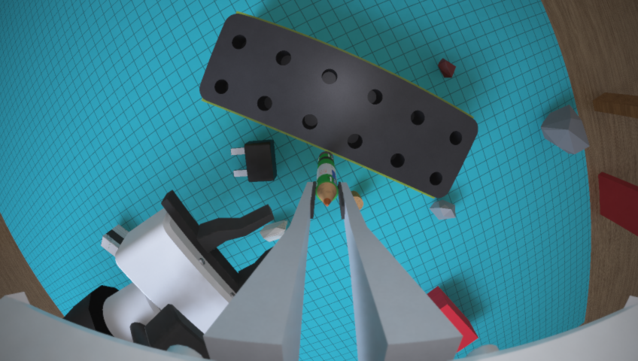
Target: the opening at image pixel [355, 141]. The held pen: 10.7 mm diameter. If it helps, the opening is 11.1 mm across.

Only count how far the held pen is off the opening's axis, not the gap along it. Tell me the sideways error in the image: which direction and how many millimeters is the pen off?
Left, 21.0 mm
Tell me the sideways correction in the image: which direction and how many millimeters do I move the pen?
Right, 21.0 mm
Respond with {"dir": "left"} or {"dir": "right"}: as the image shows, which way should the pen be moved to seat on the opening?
{"dir": "right"}
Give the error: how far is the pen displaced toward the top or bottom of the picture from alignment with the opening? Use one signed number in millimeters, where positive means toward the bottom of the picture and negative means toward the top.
+11.3 mm
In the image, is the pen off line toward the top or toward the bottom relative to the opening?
Toward the bottom
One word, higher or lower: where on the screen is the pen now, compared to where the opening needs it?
lower
